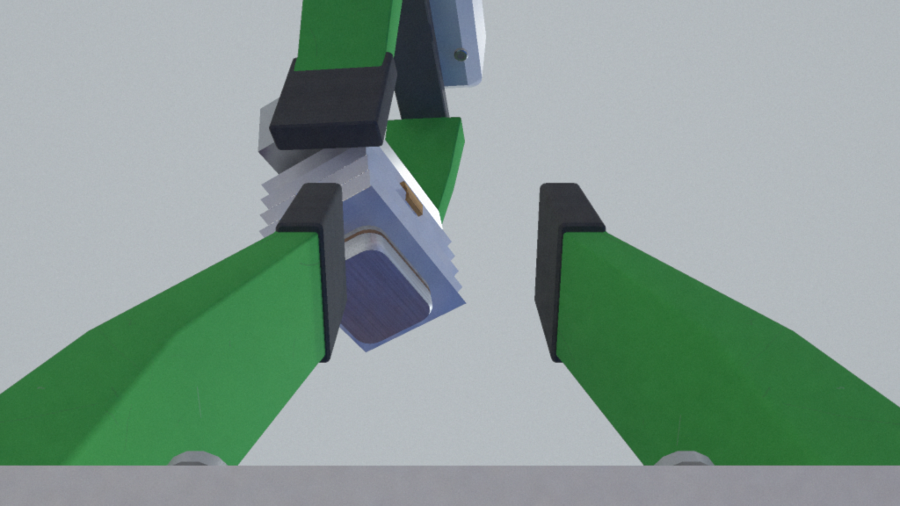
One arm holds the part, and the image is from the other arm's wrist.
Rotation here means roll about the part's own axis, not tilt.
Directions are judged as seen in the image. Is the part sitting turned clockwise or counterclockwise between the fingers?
Counterclockwise
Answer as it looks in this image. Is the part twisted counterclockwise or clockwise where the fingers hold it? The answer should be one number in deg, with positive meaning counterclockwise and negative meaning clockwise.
+19
